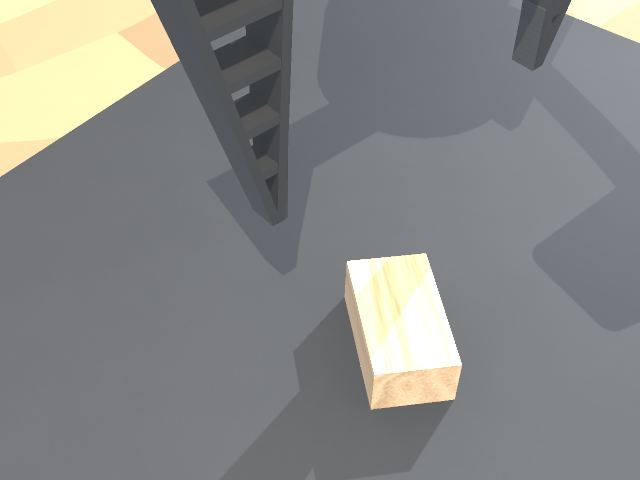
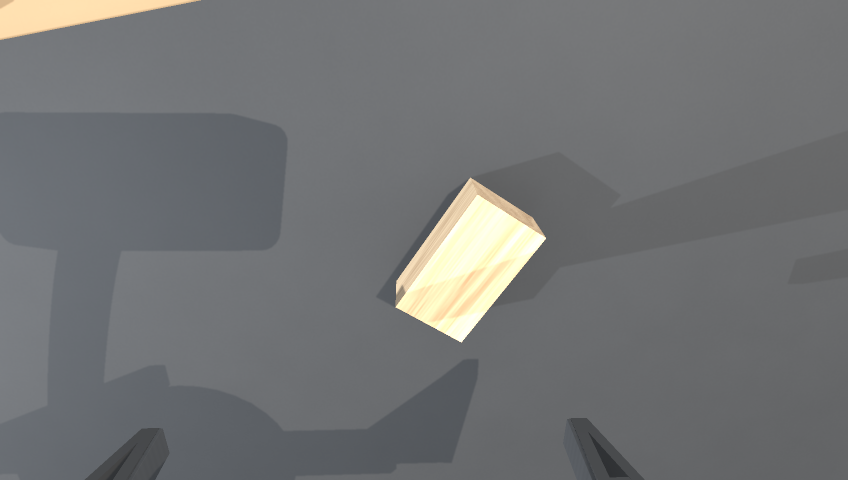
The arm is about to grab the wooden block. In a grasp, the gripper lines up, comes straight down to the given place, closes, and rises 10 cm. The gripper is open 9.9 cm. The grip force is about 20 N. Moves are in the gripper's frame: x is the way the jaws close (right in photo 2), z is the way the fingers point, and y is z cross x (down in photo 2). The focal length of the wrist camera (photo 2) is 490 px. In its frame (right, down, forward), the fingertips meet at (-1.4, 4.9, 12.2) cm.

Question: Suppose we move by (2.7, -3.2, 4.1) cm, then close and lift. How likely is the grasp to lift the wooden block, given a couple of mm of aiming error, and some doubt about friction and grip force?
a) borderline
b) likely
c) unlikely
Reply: b

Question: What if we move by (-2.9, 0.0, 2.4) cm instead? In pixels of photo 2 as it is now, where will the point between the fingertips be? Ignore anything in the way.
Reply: (274, 373)

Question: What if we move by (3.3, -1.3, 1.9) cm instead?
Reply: (490, 344)

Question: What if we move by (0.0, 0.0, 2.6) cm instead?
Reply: (374, 368)
